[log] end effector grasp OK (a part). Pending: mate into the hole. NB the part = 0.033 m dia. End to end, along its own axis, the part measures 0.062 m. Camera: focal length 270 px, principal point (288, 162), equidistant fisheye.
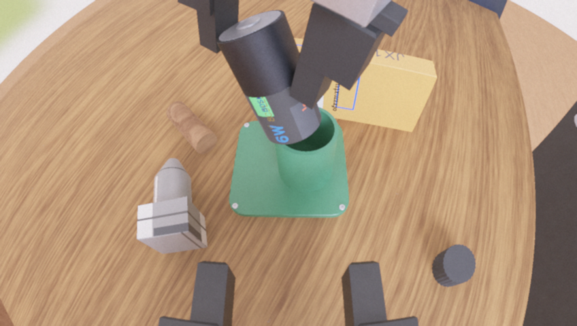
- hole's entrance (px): (305, 127)
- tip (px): (293, 123)
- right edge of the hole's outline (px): (334, 127)
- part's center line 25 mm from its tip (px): (277, 87)
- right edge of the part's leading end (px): (321, 116)
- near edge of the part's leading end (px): (291, 144)
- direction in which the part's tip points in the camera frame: [0.33, 0.65, 0.69]
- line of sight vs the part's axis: 54 degrees
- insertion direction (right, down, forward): [0.04, 0.53, 0.85]
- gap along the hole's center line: 6 mm
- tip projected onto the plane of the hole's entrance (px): (293, 130)
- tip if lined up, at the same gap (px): (305, 121)
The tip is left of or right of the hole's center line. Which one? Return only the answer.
left
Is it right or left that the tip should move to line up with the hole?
right
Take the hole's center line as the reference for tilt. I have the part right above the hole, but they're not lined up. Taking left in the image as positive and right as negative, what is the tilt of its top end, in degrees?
17°
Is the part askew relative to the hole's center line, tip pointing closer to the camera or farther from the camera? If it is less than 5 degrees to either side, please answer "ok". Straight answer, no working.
closer
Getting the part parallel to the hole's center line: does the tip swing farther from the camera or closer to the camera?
farther
